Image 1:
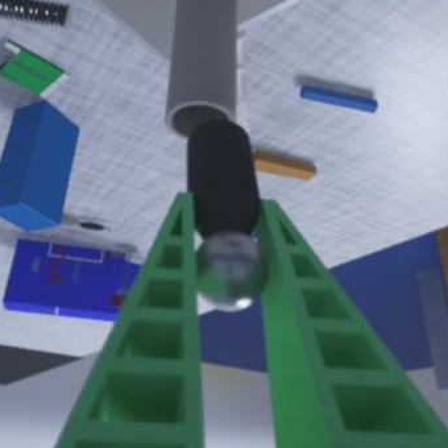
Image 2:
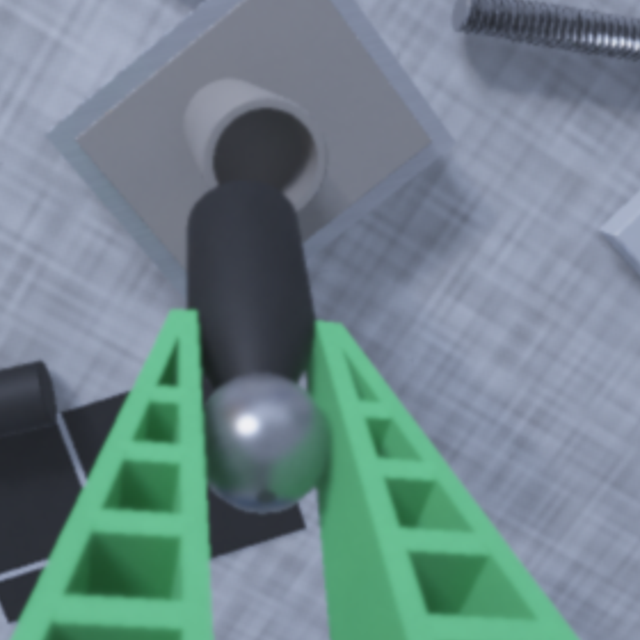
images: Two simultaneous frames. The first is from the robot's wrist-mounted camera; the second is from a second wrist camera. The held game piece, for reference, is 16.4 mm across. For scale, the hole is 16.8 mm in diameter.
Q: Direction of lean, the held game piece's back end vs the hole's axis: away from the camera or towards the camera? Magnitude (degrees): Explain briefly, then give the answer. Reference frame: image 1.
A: If it were straight, the held game piece would be seen about 57° from end-on
It's seen about 35° from end-on
Its back end leans 57 - 35 = 22° towards the camera, so its leading end points away from the camera
Answer: 22 deg towards
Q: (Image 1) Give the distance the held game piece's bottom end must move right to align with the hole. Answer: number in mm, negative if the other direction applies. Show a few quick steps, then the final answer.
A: Leading end at (218, 145), hole at (200, 122)
Gap along the axis ≈ 12.3 mm
Pushed straight in, it lands at (219, 106)
Its miss has a component of 18.5 px right
Scale that way ≈ 3.64 px/mm
Offset = 18.5 / 3.64 = 5.1 mm
Answer: -5.1
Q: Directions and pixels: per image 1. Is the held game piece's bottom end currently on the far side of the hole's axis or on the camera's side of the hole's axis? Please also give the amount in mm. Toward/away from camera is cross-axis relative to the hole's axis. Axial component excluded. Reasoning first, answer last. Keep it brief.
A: Leading end at (218, 145), hole at (200, 122)
Gap along the axis ≈ 12.3 mm
Pushed straight in, it lands at (219, 106)
Its miss has a component of 16.8 px towards the camera
Scale that way ≈ 2.17 px/mm
Offset = 16.8 / 2.17 = 7.7 mm
Answer: 7.7 mm to the camera's side
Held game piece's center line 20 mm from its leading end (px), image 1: (222, 196)
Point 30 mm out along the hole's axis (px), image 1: (195, 220)
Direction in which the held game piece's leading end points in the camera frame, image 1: [-0.02, -0.59, 0.81]
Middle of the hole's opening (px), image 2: (265, 161)
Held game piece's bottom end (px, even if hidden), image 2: (242, 225)
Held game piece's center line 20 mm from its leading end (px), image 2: (250, 314)
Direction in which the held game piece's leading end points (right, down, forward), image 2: [-0.02, -0.59, 0.81]
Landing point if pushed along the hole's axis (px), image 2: (233, 209)
